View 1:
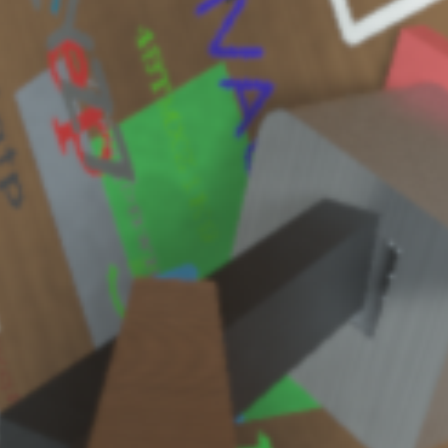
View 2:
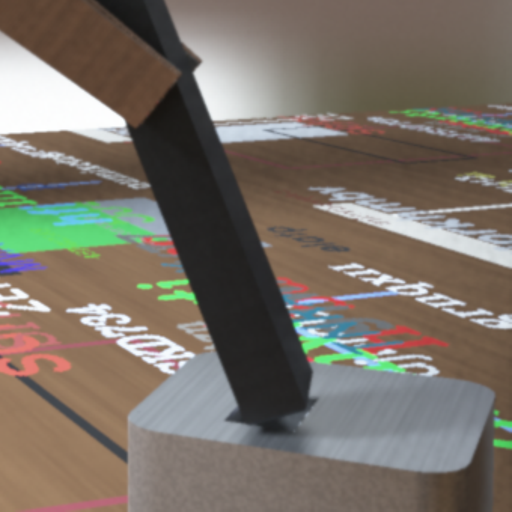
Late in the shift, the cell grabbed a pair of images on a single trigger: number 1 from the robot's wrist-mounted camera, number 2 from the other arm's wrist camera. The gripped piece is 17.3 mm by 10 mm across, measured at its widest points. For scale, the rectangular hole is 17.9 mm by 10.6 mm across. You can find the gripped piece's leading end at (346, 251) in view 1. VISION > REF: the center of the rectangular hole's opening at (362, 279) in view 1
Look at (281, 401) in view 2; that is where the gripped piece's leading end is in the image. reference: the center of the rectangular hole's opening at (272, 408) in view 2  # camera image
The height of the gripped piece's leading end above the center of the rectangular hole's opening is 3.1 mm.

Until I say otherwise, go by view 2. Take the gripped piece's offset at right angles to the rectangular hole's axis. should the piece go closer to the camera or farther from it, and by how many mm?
farther from the camera, 5 mm
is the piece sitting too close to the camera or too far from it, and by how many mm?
too close to the camera, 5 mm
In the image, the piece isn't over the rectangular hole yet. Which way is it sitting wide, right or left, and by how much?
Right, 1 mm
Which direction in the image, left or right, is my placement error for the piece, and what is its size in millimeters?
Right, 1 mm
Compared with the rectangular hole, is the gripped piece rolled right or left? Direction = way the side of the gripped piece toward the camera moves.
Right
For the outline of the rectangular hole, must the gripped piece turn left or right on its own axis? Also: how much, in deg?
9 deg left
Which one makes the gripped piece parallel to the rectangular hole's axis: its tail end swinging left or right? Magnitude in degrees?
22 deg right
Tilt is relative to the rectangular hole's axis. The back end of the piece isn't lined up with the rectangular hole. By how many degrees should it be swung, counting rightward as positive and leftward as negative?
+22°
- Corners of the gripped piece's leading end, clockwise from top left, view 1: (329, 200), (377, 215), (362, 301), (316, 286)
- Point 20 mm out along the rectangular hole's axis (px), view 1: (273, 308)
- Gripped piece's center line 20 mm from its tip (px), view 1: (292, 293)
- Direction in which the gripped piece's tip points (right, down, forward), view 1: [0.47, -0.33, 0.82]
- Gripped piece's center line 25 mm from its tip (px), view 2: (223, 256)
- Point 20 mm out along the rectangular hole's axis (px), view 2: (273, 289)
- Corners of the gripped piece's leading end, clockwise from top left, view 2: (260, 391), (310, 377), (304, 411), (251, 426)
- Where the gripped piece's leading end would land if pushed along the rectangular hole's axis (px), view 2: (281, 420)
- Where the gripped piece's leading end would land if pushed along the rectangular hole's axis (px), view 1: (359, 247)
